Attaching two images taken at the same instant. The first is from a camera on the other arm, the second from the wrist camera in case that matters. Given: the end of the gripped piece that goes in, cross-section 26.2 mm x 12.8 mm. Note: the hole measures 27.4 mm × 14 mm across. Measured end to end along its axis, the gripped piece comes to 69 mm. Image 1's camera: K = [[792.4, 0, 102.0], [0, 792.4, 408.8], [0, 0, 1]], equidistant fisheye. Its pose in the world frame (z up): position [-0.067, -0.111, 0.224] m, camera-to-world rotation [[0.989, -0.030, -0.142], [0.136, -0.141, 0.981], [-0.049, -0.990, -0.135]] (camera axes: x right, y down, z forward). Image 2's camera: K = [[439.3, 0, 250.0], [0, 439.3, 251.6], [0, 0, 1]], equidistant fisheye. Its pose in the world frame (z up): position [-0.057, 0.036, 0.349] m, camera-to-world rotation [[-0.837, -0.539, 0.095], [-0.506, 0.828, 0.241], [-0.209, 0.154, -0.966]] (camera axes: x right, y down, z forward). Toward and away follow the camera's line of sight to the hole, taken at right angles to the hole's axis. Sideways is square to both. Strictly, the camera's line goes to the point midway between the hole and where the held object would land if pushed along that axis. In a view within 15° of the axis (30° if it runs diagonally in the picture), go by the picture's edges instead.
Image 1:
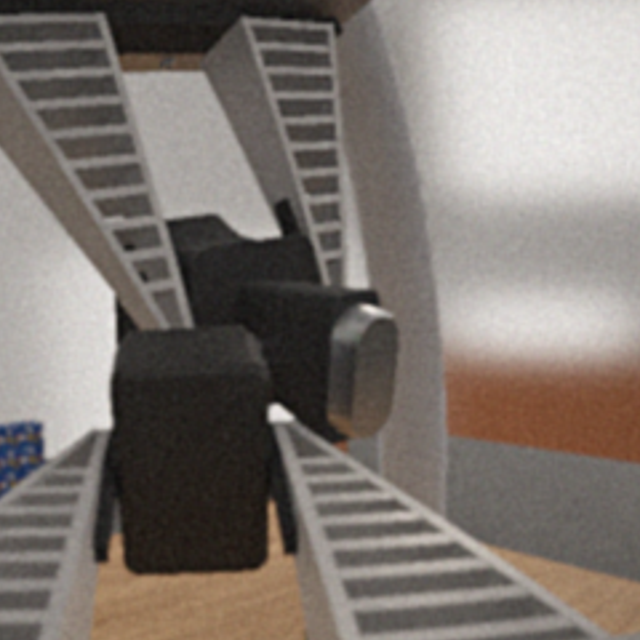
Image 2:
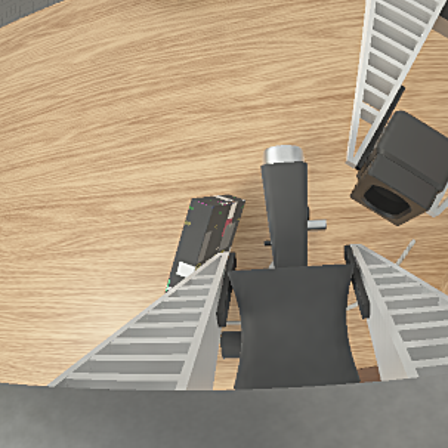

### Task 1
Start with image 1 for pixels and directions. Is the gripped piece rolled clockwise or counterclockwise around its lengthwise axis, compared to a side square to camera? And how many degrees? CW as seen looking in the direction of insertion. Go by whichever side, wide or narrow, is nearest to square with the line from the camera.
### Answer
26.9 deg clockwise

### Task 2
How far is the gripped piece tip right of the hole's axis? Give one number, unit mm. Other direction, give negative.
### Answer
35.5

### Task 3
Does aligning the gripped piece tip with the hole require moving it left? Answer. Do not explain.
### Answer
Yes

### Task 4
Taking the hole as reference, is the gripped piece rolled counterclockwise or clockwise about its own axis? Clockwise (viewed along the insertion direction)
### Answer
Counterclockwise
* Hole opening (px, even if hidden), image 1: (190, 417)
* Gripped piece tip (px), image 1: (375, 378)
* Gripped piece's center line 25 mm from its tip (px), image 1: (289, 342)
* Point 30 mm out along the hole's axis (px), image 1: (187, 360)
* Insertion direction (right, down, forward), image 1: [-0.08, 0.41, -0.91]
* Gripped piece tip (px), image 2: (283, 158)
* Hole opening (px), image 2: (384, 203)
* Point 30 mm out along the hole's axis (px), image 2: (340, 281)
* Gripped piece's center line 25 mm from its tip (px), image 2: (288, 234)
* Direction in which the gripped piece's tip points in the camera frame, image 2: [-0.05, -0.99, 0.10]
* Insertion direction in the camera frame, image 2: [0.51, -0.86, 0.04]
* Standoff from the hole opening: 5.2 mm
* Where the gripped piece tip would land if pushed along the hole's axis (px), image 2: (291, 145)
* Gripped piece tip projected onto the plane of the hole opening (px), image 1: (382, 389)

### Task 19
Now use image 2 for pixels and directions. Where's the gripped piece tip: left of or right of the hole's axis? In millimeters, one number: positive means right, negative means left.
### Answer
-36.0

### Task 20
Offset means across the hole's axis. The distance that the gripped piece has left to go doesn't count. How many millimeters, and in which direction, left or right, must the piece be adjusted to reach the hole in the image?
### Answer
36.0 mm, right

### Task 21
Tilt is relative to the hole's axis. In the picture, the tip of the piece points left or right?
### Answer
left

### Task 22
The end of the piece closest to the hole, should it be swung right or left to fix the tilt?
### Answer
It should be swung right.
